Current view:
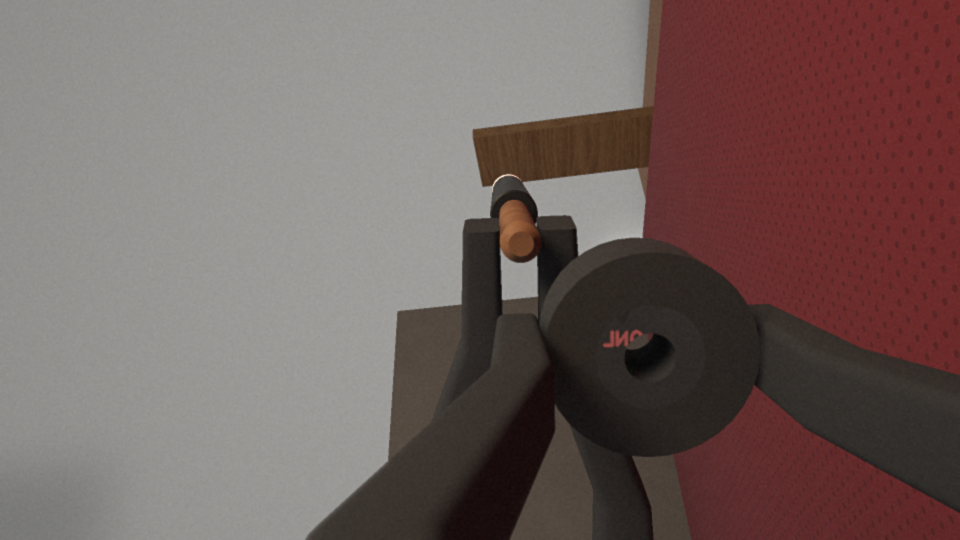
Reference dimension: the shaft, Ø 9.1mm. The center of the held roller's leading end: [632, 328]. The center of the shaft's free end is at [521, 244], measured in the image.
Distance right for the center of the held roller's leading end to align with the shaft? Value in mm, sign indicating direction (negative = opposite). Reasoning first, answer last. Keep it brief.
Leading end at [632, 328], shaft at [521, 244]
Gap along the axis ≈ 1.5 mm
Pushed straight on, it lands at [630, 326]
Its miss has a component of 111.8 px right
Scale that way ≈ 4.59 px/mm
Offset = 111.8 / 4.59 = 24.4 mm
Answer: -24.4
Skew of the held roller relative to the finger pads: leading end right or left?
right
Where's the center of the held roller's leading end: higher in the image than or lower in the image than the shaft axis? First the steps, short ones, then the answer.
Leading end at [632, 328], shaft at [521, 244]
Gap along the axis ≈ 1.5 mm
Pushed straight on, it lands at [630, 326]
Its miss has a component of 81.7 px down in the image
Scale that way ≈ 4.47 px/mm
Offset = 81.7 / 4.47 = 18.3 mm
Answer: lower
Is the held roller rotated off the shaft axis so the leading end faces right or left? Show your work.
Leading end at [632, 328]
20 mm back along its center line: [650, 357]
If it were straight, that would be at [653, 357]
The difference has a component of 3.5 px left
At about 5.35 px/mm, that's 3.5 / 5.35 = 0.7 mm
Its back end leans asin(0.7 / 20) = 2° that way, so its leading end points right
Answer: right
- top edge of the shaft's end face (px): [521, 231]
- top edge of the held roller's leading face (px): [636, 237]
